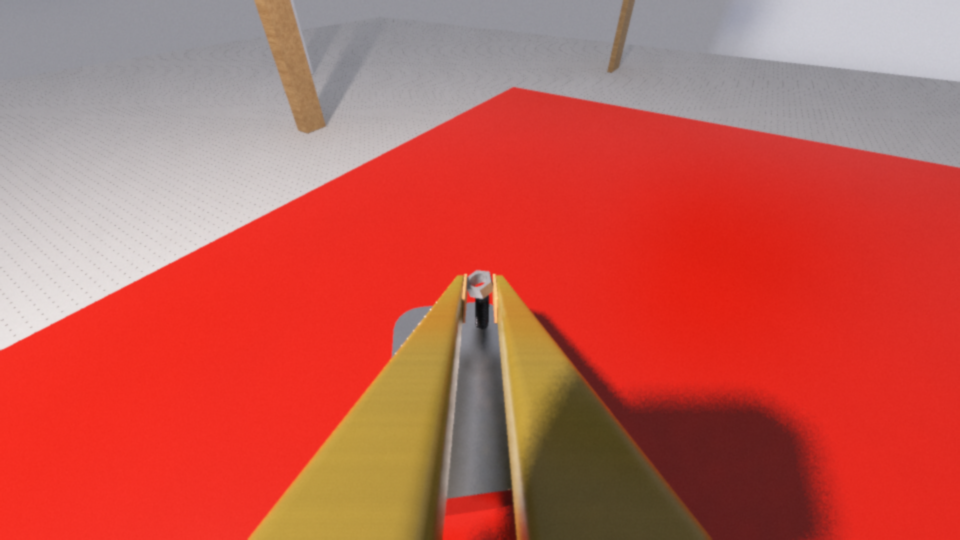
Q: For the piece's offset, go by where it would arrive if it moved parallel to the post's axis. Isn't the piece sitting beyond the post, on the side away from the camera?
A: No
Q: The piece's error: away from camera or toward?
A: Toward the camera.
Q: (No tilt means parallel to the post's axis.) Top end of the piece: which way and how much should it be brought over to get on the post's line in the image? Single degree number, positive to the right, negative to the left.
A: 16°
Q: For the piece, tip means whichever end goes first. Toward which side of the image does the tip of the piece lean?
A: Right
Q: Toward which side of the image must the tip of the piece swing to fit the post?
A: Left
